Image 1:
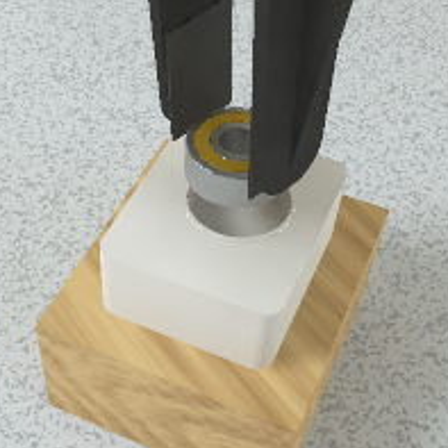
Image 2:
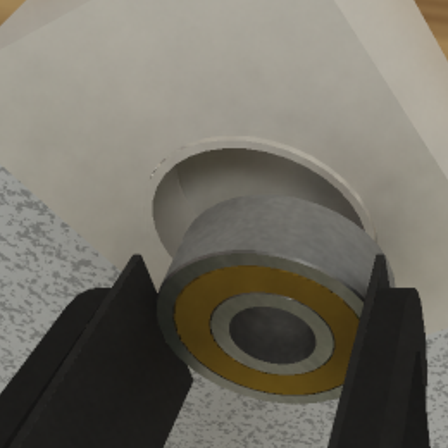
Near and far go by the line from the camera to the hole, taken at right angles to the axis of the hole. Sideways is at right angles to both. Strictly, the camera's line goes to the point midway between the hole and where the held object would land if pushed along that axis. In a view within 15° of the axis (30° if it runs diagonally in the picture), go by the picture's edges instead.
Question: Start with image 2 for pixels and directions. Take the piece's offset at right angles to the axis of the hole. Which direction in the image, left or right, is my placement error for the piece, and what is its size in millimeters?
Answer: Right, 6 mm
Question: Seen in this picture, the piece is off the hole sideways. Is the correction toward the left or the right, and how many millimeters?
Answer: Toward the left, 6 mm
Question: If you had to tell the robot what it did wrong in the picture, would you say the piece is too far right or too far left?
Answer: I'd say it's too far right.
